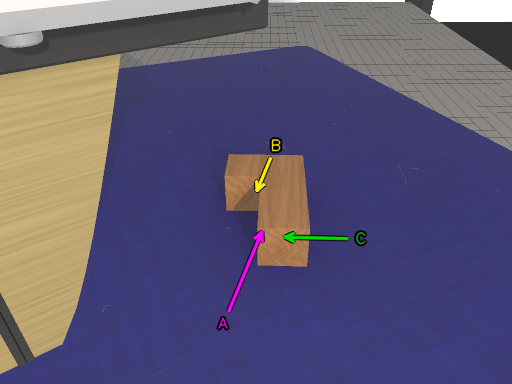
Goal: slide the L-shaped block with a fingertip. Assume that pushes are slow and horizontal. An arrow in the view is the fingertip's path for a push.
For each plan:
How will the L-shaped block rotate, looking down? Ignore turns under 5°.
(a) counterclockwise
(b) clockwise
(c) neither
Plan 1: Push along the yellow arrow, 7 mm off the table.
a
